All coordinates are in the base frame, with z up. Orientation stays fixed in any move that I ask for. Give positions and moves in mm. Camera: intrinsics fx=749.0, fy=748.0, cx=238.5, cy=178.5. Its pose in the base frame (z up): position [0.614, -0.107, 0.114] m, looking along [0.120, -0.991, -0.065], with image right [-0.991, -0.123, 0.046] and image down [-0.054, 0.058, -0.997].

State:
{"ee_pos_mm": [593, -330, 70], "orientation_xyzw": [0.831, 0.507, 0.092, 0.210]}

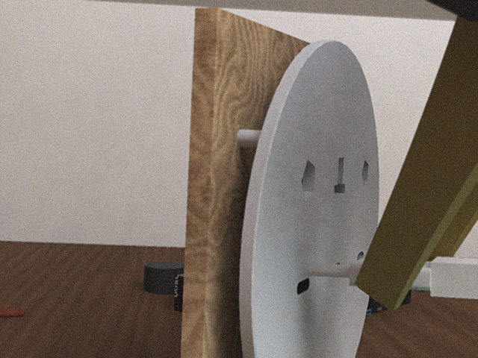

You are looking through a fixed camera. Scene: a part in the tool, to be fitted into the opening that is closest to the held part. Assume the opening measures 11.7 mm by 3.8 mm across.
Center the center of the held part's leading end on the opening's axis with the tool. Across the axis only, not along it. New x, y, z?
[593, -331, 64]
